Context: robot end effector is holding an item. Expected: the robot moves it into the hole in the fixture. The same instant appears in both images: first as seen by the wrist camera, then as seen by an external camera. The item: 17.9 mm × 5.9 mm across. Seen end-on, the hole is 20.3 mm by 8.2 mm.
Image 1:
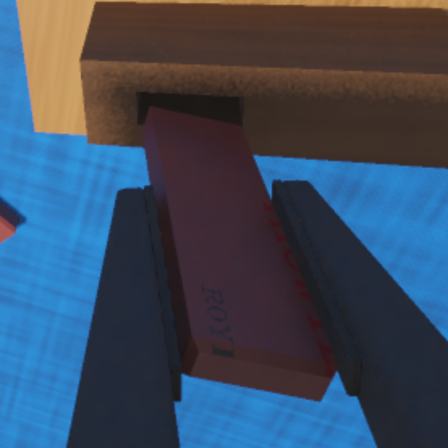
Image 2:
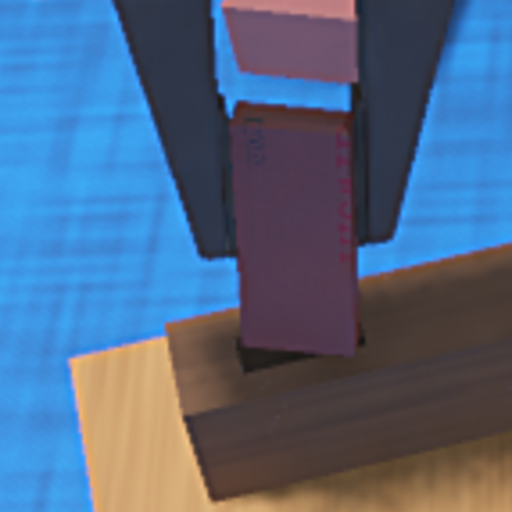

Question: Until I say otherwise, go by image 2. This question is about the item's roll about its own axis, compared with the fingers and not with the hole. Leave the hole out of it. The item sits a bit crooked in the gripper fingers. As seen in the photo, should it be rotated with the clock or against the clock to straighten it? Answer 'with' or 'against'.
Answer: against

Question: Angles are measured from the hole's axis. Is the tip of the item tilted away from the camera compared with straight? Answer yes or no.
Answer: no

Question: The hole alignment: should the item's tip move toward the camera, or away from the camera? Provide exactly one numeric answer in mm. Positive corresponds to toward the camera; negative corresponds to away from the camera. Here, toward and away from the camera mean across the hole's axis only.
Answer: -2.1

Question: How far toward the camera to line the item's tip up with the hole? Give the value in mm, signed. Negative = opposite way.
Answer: -2.1

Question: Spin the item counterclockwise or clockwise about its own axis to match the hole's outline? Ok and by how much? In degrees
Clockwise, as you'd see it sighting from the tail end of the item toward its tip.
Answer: 18.0 degrees counterclockwise

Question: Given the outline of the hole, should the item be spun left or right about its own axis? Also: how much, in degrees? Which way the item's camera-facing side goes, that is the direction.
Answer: 18.0 degrees right

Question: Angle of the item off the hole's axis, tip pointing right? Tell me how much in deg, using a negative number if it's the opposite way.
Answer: -9.7

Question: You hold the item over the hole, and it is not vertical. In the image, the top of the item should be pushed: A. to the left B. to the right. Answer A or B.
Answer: A

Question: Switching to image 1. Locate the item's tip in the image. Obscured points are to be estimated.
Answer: [190, 125]

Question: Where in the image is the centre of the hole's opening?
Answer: [189, 111]

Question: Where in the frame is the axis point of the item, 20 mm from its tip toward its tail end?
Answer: [213, 208]

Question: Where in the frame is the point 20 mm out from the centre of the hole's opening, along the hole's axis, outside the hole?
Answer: [190, 199]

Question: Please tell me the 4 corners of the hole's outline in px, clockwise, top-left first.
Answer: [135, 91], [244, 97], [243, 131], [137, 124]

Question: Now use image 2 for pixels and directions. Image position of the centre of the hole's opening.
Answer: [300, 341]

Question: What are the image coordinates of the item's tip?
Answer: [301, 343]

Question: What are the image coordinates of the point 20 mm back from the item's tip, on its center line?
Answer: [297, 244]

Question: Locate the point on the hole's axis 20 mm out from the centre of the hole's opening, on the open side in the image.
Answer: [276, 253]

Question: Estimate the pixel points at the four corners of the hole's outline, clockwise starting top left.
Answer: [234, 338], [357, 309], [366, 344], [242, 374]

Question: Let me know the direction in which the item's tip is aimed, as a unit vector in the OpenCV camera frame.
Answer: [-0.07, 0.70, 0.71]

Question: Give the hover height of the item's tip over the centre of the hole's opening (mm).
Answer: 1.5

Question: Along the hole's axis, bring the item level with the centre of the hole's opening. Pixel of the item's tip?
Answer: [303, 350]

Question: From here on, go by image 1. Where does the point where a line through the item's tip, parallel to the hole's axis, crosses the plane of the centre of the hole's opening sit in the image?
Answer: [190, 119]
